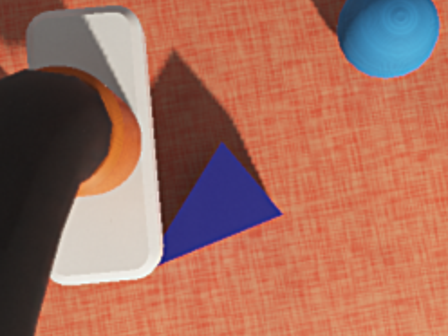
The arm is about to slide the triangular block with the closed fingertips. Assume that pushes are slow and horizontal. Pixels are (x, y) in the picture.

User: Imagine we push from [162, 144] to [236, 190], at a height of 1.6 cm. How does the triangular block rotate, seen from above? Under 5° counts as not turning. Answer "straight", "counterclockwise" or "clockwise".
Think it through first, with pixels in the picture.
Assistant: In the picture, it goes mostly right.
The center of mass is at [215, 207].
The push's line passes above the center of mass.
Pushing right, above the center of mass, turns it clockwise.
Answer: clockwise
